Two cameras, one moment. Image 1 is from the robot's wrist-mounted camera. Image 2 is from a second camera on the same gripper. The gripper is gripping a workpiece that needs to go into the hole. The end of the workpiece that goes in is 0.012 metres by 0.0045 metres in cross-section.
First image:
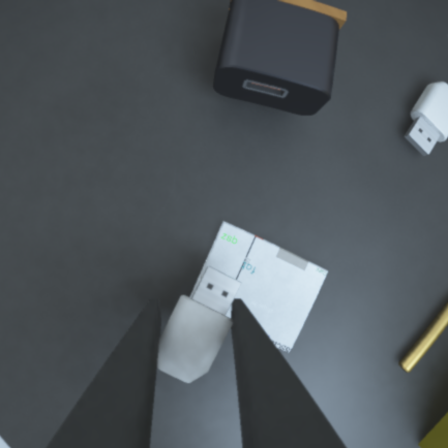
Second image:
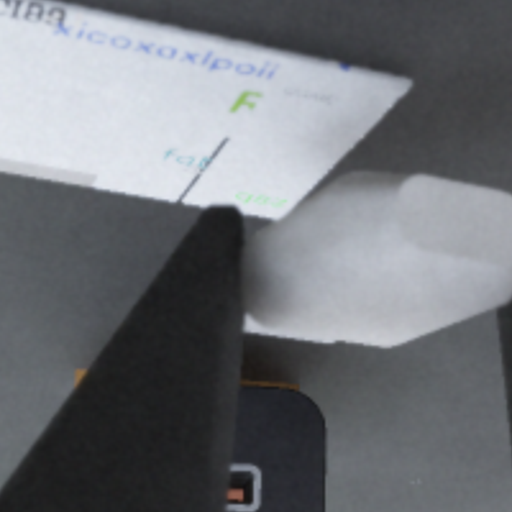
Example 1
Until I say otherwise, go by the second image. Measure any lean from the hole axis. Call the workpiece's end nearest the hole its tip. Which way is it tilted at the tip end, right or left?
left

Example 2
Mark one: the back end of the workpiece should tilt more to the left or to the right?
left

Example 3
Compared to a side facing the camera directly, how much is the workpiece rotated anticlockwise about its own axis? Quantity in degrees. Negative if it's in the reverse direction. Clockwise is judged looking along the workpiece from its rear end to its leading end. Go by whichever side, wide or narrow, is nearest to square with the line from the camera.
-32.7

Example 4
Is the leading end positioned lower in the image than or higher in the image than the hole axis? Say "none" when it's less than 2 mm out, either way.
higher

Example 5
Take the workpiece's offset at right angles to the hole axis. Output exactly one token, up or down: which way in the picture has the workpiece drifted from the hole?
up

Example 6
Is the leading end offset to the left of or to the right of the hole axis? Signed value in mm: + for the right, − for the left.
0

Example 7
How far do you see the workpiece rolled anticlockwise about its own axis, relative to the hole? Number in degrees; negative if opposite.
0.2

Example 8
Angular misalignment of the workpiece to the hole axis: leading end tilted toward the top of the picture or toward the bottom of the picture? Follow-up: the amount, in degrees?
5.5 degrees up

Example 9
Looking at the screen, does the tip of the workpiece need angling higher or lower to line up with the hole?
Lower

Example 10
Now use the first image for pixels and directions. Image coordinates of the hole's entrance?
[265, 88]

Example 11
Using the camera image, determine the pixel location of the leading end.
[224, 274]

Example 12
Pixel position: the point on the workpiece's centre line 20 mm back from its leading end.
[196, 329]

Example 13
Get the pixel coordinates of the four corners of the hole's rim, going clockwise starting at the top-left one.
[247, 81], [285, 90], [282, 96], [245, 87]

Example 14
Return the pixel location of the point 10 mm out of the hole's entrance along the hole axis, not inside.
[260, 115]

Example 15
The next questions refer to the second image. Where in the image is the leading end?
[278, 315]

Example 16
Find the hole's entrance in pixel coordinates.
[210, 486]

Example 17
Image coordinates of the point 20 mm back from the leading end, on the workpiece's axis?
[367, 270]

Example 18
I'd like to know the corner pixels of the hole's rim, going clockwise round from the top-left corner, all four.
[168, 467], [254, 471], [253, 505], [166, 500]

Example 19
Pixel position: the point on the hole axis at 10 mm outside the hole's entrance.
[218, 471]

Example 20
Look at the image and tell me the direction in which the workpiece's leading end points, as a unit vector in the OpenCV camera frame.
[-0.43, 0.23, 0.88]

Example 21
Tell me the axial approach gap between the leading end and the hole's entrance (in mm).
63

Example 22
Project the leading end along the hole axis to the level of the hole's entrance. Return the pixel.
[214, 452]

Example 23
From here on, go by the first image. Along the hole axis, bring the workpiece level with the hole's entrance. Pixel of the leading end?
[261, 93]
